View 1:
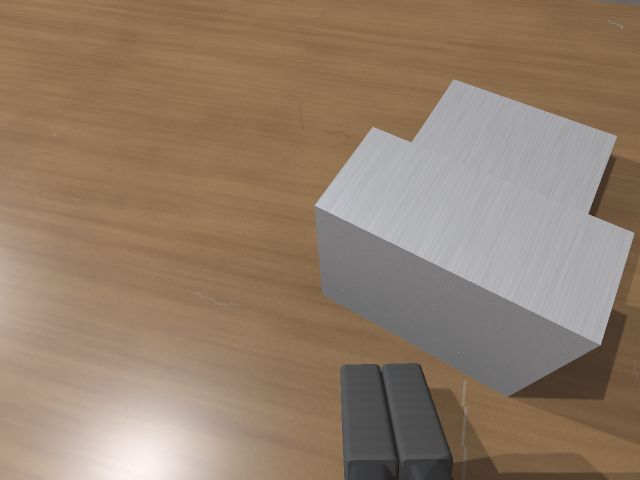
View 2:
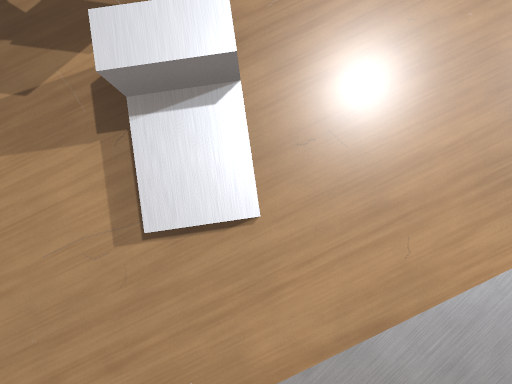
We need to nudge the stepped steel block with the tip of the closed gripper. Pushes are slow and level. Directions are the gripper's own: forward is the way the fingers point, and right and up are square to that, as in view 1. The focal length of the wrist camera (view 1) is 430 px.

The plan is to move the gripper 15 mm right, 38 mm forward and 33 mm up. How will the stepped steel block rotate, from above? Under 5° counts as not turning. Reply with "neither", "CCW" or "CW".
CW

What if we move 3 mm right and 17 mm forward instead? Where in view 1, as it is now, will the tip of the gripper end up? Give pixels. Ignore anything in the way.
(386, 350)
